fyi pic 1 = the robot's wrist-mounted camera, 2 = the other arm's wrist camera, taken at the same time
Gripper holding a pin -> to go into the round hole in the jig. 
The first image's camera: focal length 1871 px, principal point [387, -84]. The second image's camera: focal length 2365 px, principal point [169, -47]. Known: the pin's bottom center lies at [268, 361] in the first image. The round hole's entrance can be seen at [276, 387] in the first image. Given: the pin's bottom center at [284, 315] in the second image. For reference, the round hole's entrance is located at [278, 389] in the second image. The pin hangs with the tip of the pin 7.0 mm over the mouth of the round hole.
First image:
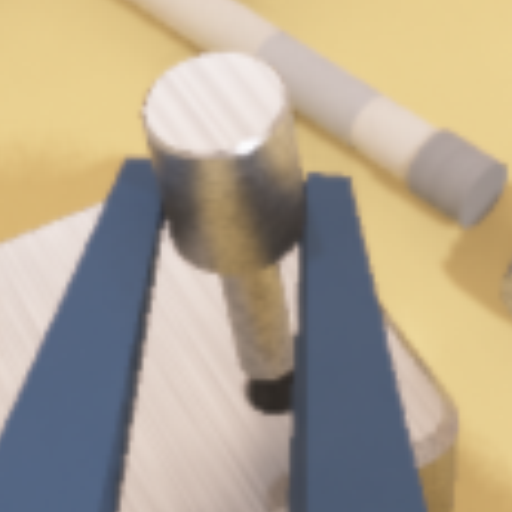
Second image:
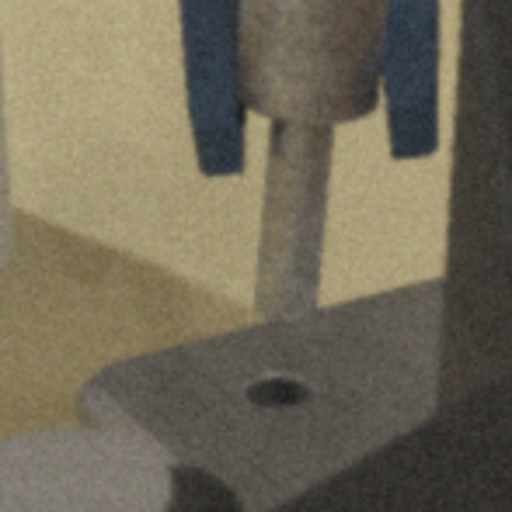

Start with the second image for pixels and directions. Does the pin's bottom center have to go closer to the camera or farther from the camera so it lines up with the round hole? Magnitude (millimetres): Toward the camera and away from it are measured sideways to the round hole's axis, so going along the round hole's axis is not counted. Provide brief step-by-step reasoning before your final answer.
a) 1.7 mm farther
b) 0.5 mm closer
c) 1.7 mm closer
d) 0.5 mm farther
The second image: bottom at [284, 315], round hole at [278, 389]
The first image: bottom at [268, 361], round hole at [276, 387]
Let g be the gap along the axis, d the offset away from the second image's camera, and s the offset to the right in the second image
s ≈ 0.7 mm
In the second image it looks 7.0 mm out along the axis: 0.89 g + 0.46 d = 7.0
In the first image it looks 2.8 mm out along the axis: 0.6 g - 0.8 d + 0.03 s = 2.8
Solving: g = 7.0 mm, d = 1.7 mm
So: c
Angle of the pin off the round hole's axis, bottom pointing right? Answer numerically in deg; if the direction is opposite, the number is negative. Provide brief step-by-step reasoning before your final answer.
Bottom at [284, 315]
30 mm back along its center line: [312, 19]
If it were straight, that would be at [277, 19]
The difference has a component of 35.0 px right
At about 10.92 px/mm, that's 35.0 / 10.92 = 3.2 mm
Its top leans asin(3.2 / 30) = 6° that way, so its bottom points left
So: -6
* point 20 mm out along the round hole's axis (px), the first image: [273, 266]
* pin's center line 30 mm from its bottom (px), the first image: [228, 168]
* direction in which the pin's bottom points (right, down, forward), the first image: [0.08, 0.76, 0.64]
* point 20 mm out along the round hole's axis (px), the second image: [274, 197]
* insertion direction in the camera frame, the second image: [0.03, 0.96, 0.29]
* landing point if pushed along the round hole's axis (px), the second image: [285, 380]
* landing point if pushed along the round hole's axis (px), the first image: [269, 401]
